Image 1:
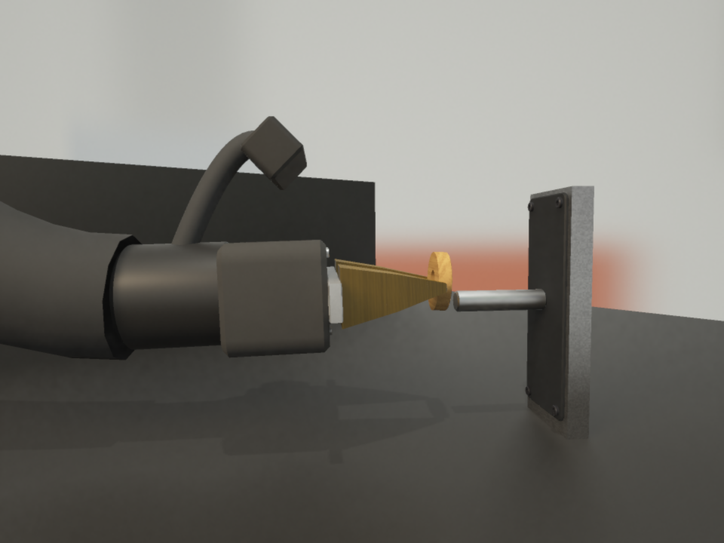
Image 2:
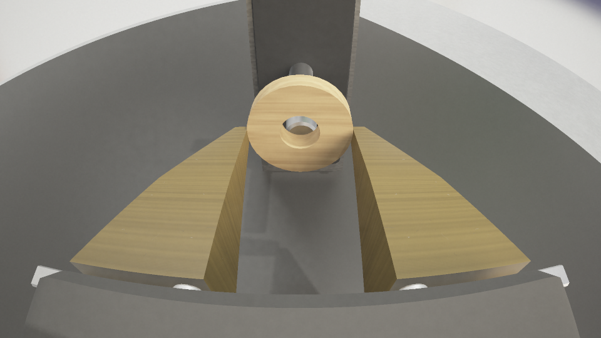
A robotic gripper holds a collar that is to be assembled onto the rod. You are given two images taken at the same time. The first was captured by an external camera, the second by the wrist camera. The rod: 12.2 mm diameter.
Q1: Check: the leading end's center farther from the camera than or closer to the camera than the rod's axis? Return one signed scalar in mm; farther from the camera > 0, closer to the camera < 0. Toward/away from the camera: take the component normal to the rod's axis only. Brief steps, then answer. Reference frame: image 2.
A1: Image 2: leading end at [300, 119], rod at [301, 136]
Image 1: leading end at [445, 281], rod at [455, 301]
Let g be the gap along the axis, d the offset away from image 2's camera, and s the offset to the right in image 2
s ≈ -0.3 mm
In image 2 it looks -5.6 mm out along the axis: 0.62 g + 0.78 d = -5.6
In image 1 it looks 5.2 mm out along the axis: 0.97 g + 0.03 d - 0.26 s = 5.2
Solving: g = 5.6 mm, d = -11.7 mm
=> -11.7

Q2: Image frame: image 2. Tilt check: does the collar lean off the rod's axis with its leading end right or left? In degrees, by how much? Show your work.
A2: Leading end at [300, 119]
10 mm back along its center line: [299, 137]
If it were straight, that would be at [300, 138]
The difference has a component of 0.7 px left
At about 3.19 px/mm, that's 0.7 / 3.19 = 0.2 mm
Its rear end leans asin(0.2 / 10) = 1° that way, so its leading end points right
=> right, 1°
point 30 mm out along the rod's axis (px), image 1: [404, 302]
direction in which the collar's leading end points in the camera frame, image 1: [1.00, 0.02, 0.07]
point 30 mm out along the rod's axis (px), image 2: [301, 197]
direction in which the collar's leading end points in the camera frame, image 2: [0.02, -0.68, 0.73]
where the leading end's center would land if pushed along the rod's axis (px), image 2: [300, 110]
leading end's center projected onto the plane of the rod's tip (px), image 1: [455, 281]
